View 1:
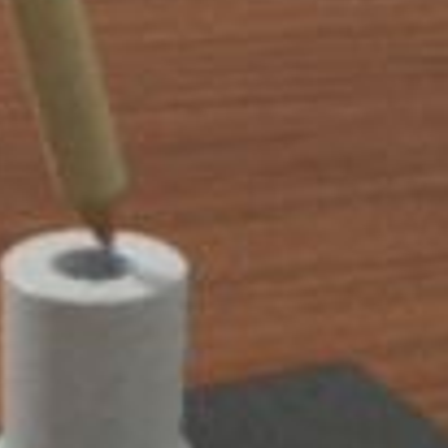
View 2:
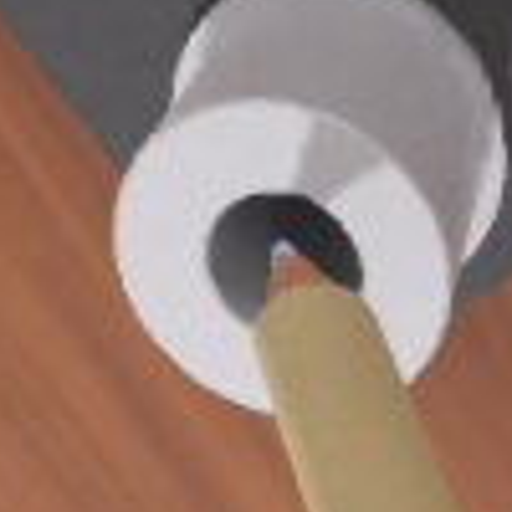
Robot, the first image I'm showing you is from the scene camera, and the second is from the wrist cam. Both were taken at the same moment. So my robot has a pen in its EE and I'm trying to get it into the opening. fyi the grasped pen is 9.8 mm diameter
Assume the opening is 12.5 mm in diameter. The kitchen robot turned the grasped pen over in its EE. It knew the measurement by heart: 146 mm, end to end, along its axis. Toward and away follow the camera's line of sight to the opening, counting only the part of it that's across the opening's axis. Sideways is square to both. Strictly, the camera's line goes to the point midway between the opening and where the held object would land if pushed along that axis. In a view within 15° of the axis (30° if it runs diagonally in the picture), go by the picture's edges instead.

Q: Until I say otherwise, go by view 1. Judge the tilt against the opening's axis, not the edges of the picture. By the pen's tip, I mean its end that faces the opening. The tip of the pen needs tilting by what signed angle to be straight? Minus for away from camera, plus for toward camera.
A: +17.9°

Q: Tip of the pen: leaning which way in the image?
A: Right

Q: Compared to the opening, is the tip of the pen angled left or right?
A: Right.

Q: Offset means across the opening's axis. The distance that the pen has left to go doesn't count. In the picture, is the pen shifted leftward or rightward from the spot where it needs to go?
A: It's shifted rightward.
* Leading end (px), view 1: (110, 255)
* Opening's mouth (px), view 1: (94, 263)
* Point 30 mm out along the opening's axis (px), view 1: (97, 69)
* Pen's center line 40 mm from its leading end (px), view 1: (51, 34)
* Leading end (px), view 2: (281, 246)
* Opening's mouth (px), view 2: (285, 267)
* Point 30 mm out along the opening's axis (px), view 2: (214, 423)
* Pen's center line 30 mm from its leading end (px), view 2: (364, 461)
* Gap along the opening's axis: 1.6 mm
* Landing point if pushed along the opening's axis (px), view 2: (284, 239)
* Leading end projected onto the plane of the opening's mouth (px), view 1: (110, 265)
